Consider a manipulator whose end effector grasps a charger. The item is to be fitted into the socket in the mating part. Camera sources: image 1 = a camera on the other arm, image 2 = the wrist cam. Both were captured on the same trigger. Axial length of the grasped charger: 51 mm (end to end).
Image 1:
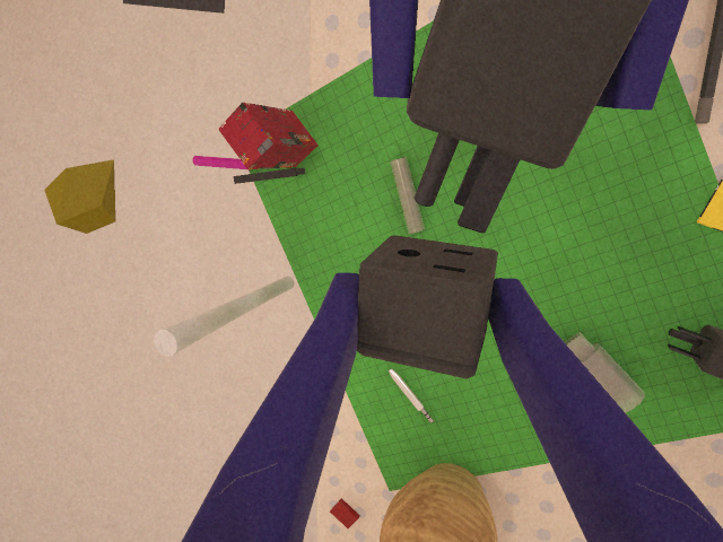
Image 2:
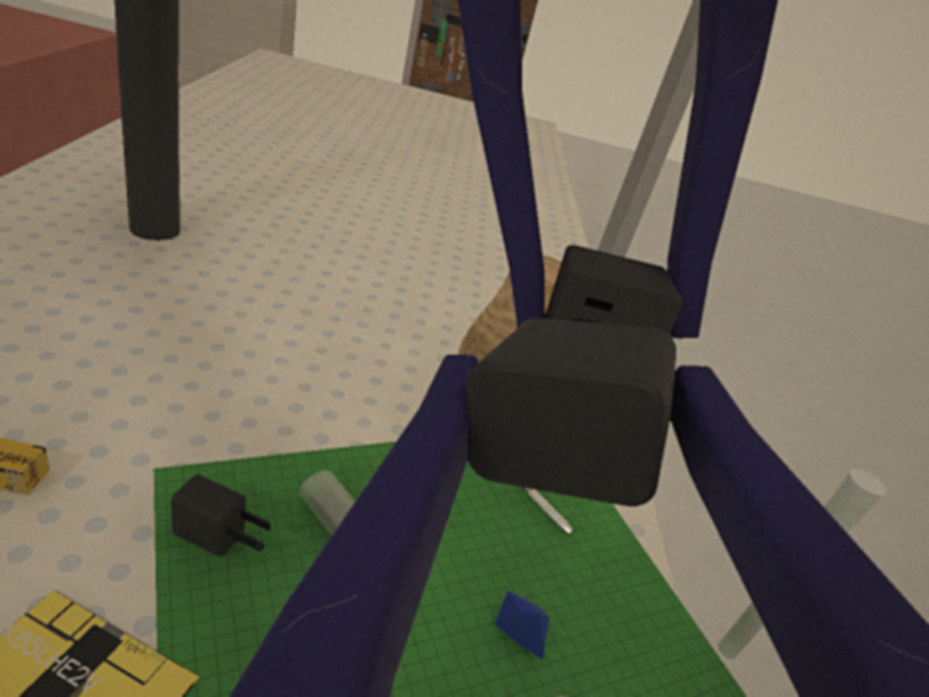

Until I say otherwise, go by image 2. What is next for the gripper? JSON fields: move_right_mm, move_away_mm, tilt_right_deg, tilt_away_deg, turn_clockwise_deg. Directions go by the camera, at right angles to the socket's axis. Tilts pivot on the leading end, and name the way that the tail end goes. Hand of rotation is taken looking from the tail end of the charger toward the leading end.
{"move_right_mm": 2.0, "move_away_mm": 1.2, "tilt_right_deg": 12, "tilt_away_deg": 13, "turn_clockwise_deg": 15}

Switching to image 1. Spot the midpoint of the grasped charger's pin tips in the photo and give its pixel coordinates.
[447, 210]

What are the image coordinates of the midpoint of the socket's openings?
[432, 256]

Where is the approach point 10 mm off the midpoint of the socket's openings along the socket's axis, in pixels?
[436, 216]

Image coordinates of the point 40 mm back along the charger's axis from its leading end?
[525, 26]

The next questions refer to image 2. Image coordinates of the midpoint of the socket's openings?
[610, 331]

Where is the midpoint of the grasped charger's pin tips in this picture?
[606, 349]

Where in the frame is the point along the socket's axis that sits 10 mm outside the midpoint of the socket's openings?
[614, 348]

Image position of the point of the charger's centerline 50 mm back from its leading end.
[558, 433]

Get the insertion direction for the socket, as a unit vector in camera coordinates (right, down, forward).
[0.11, -0.44, 0.89]

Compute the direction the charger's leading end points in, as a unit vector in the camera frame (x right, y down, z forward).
[0.36, -0.27, 0.89]

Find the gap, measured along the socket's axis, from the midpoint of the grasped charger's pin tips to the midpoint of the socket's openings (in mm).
12 mm

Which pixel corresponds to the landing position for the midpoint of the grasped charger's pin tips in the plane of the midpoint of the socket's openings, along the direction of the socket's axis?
[601, 329]

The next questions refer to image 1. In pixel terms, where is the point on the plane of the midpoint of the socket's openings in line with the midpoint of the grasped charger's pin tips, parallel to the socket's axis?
[442, 258]

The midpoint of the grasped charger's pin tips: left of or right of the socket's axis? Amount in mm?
right, 2 mm

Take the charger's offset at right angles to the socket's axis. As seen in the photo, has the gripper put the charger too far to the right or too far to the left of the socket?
It has put it too far to the right.

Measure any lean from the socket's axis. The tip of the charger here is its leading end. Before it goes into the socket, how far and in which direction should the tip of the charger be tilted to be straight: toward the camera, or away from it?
8° toward the camera

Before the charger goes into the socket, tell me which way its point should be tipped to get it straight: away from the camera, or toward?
Toward
